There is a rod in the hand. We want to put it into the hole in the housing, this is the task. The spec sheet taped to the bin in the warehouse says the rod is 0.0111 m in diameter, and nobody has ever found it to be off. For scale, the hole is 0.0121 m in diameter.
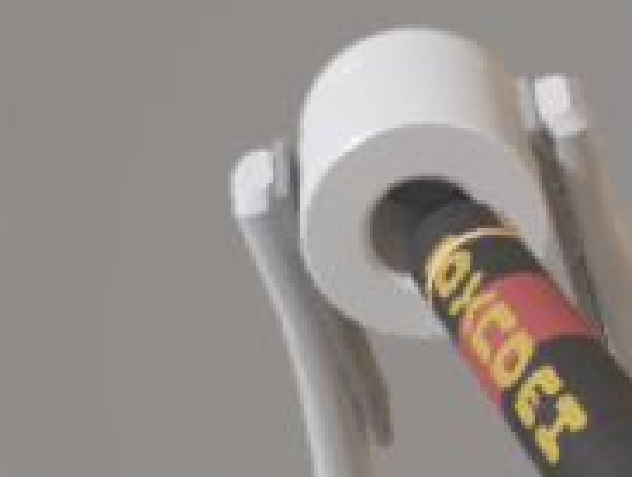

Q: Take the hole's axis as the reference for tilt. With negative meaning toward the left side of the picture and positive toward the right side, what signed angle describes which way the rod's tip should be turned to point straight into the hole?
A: +15°
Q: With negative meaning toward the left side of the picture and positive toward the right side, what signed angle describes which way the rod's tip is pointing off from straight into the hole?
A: -15°
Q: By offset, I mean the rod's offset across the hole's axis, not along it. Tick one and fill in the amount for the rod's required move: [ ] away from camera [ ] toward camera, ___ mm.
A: Away from camera, 4 mm
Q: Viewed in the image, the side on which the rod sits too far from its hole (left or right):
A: Right
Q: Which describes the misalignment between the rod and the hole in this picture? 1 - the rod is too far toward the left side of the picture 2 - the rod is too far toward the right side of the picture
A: 2
